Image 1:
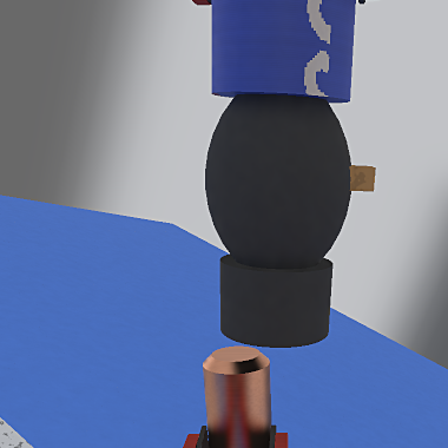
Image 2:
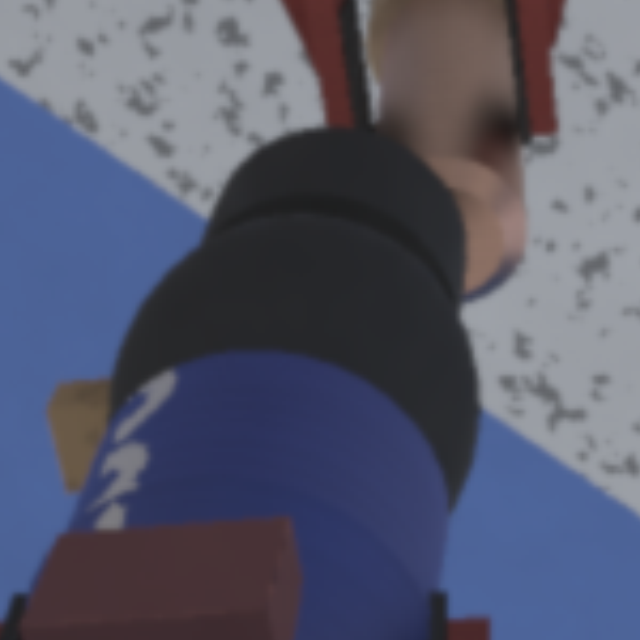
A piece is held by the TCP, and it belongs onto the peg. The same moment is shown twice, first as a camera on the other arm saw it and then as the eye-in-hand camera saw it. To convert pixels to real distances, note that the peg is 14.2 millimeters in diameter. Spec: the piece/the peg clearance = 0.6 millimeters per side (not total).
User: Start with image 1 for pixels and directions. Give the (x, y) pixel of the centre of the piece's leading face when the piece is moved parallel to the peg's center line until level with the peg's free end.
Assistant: [275, 358]
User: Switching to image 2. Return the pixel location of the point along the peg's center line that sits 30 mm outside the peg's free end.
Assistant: [441, 408]
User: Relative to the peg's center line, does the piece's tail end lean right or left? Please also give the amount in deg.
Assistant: left, 3°
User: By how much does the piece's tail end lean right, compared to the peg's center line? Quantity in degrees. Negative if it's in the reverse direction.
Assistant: -3
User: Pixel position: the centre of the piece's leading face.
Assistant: [339, 246]
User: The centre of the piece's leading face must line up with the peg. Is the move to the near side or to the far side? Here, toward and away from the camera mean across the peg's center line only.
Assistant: far side
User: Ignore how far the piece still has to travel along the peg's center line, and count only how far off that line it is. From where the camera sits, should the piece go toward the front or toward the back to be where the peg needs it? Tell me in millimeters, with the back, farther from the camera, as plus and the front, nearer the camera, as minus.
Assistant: +1.5 mm
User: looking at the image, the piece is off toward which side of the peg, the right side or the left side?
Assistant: the left side
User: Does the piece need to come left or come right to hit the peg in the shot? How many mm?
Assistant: Right, 9.1 mm
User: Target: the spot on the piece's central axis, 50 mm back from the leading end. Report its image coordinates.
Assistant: [253, 570]
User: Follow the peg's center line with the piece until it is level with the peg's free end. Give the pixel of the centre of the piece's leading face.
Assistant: [342, 218]
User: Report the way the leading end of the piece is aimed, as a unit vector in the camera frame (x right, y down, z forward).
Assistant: [0.06, -0.50, 0.86]
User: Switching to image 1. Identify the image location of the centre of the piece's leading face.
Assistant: [274, 331]
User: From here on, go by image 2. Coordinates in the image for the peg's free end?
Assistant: [445, 242]
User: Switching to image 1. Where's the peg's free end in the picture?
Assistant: [235, 353]
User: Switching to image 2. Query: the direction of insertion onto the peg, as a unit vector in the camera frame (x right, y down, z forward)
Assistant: [0.00, -0.50, 0.86]
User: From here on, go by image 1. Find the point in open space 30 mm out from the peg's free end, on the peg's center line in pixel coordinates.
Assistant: [227, 206]
